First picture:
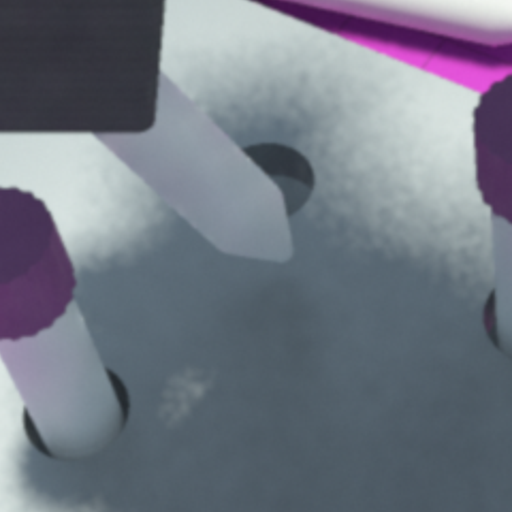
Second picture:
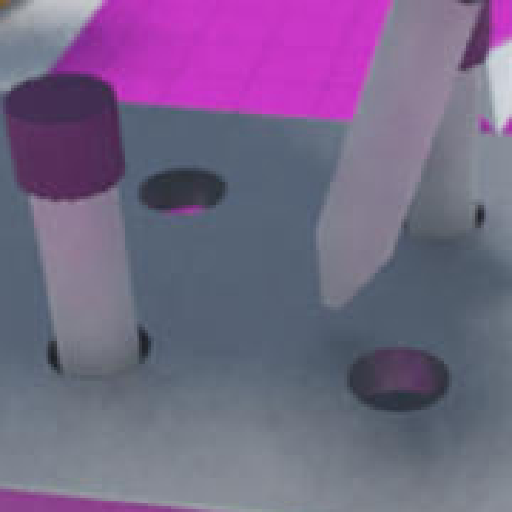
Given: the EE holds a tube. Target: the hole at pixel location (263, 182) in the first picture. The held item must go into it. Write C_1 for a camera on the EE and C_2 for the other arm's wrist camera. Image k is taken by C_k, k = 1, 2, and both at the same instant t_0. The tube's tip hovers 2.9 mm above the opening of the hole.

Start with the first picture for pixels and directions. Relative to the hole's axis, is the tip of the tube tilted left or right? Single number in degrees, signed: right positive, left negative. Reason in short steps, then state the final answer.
Tip at (284, 252)
20 mm back along its center line: (173, 146)
If it were straight, that would be at (254, 123)
The difference has a component of 84.3 px left
At about 11.37 px/mm, that's 84.3 / 11.37 = 7.4 mm
Its upper end leans asin(7.4 / 20) = 22° that way, so its tip points right
Final answer: +22
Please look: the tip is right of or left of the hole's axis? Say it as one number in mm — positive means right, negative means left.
+0.4
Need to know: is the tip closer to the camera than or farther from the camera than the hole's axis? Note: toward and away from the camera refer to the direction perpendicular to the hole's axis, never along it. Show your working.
The first picture: tip at (284, 252), hole at (263, 182)
The second picture: tip at (332, 304), hole at (398, 378)
Let g be the gap along the axis, d the offset away from the first picture's camera, and s the offset to the right in the first picture
s ≈ 0.4 mm
In the first picture it looks -7.1 mm out along the axis: 0.62 g + 0.79 d = -7.1
In the second picture it looks 7.8 mm out along the axis: 0.78 g - 0.51 d - 0.37 s = 7.8
Solving: g = 2.9 mm, d = -11.2 mm
Final answer: Closer
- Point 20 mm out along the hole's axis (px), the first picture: (233, 54)
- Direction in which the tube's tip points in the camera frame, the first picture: [0.59, 0.54, 0.60]
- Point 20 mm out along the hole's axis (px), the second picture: (398, 211)
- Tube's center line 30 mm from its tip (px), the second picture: (424, 36)
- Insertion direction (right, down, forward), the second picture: [-0.03, 0.79, 0.61]
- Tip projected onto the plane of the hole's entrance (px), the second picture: (333, 326)
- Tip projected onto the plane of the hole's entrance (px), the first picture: (288, 269)
